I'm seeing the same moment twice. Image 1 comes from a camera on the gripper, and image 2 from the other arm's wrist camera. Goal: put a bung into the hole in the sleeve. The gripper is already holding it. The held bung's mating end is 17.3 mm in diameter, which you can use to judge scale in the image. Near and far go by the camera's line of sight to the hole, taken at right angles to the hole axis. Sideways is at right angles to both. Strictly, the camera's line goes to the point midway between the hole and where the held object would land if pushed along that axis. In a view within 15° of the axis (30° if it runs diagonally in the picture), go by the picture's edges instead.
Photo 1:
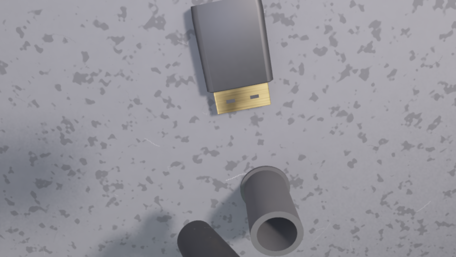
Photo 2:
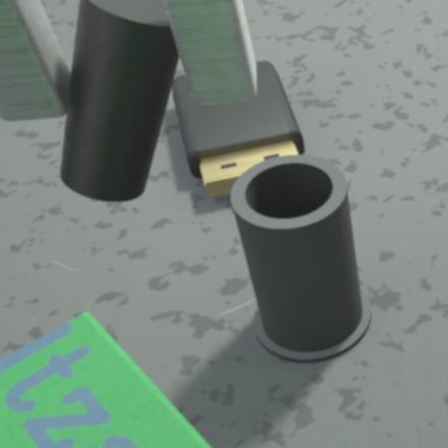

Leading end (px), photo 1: [195, 238]
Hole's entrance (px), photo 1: [277, 234]
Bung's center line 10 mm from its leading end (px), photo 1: [203, 249]
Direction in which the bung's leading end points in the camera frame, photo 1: [-0.41, -0.14, 0.90]
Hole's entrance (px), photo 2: [289, 189]
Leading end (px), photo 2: [103, 180]
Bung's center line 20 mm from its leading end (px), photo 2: [120, 91]
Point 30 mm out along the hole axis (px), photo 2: [265, 64]
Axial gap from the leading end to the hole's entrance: 5 mm
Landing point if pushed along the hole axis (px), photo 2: [110, 199]
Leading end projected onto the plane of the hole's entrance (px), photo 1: [196, 230]
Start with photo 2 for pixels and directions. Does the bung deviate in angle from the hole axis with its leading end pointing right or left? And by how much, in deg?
25° left
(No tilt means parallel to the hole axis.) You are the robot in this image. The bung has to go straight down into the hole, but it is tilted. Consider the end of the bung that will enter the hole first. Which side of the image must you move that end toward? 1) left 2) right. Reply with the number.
2
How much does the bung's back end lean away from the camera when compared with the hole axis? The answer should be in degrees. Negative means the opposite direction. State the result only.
4
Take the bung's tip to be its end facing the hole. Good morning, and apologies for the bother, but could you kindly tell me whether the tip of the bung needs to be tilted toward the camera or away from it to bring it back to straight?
Away
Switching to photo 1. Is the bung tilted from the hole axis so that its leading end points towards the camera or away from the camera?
Away
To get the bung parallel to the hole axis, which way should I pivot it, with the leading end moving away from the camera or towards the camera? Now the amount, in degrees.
8° towards
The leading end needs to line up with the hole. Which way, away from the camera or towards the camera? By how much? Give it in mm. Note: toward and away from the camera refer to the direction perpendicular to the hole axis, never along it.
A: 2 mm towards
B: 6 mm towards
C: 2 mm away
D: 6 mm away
D
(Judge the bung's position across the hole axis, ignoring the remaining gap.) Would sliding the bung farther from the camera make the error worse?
No
